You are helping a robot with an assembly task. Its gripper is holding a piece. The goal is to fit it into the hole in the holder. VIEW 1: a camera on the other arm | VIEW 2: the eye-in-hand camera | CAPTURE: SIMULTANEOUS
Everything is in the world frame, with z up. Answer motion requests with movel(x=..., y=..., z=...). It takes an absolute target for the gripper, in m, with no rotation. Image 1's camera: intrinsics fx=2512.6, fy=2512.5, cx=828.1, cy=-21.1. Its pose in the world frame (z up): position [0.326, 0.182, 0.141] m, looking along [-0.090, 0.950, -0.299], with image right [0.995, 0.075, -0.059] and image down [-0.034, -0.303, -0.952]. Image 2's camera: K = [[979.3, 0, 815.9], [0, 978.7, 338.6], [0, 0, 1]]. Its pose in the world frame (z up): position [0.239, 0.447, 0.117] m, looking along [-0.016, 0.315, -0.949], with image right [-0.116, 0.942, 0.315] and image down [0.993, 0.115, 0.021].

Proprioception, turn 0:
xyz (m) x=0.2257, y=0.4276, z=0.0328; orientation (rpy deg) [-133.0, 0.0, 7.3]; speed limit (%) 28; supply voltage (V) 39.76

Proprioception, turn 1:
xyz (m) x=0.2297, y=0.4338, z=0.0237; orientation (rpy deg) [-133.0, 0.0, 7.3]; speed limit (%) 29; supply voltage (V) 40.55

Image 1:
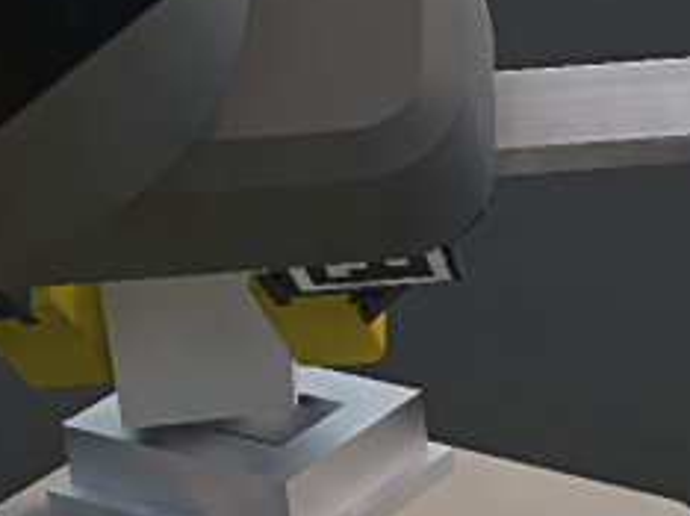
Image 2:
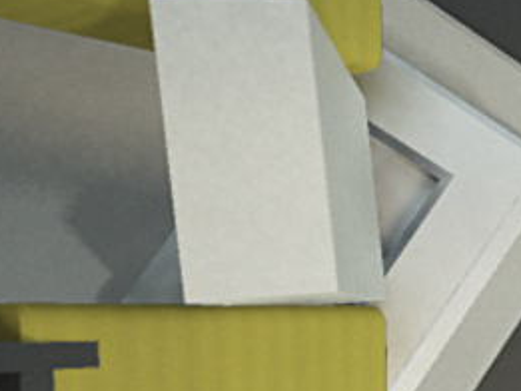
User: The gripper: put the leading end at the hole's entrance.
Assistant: movel(x=0.2324, y=0.4351, z=0.0223)

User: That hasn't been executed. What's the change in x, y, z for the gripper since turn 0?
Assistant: x=0.0040, y=0.0062, z=-0.0091

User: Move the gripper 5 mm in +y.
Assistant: movel(x=0.2297, y=0.4388, z=0.0237)
